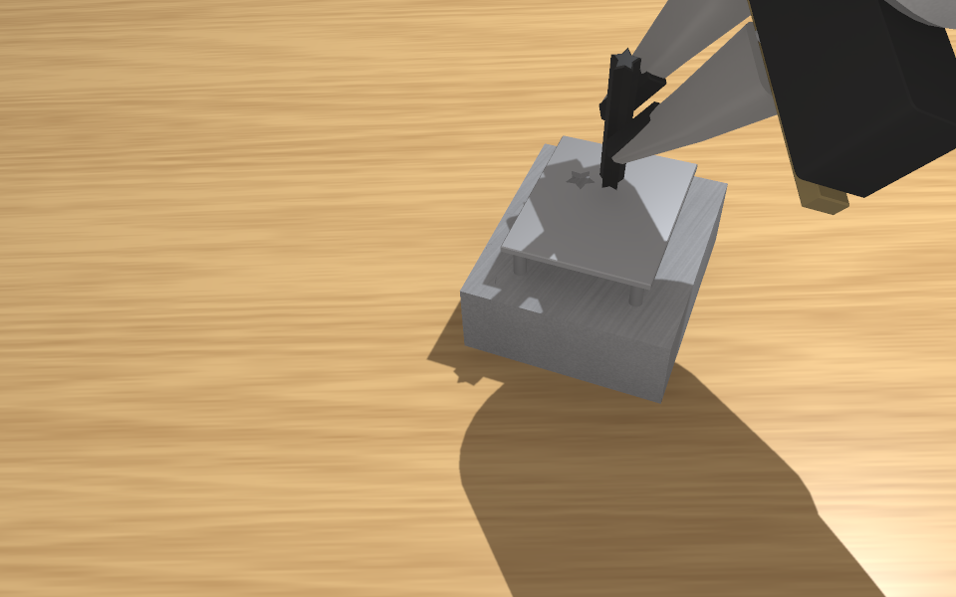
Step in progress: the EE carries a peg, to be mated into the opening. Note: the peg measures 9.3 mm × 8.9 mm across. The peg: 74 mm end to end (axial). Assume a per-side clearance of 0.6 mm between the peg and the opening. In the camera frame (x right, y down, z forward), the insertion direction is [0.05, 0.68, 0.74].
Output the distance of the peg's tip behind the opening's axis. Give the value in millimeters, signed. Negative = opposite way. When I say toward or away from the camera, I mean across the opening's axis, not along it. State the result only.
-5.2
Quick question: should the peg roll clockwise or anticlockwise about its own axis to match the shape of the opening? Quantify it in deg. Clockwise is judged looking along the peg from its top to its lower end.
27° clockwise
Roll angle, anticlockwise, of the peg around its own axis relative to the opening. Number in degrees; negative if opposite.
27
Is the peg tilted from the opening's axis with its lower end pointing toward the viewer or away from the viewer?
away
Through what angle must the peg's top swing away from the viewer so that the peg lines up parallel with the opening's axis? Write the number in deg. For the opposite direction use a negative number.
20
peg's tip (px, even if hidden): (611,180)
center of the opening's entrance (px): (580,179)
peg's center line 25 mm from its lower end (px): (615,145)
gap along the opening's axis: 4.3 mm
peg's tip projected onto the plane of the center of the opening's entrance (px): (610,189)
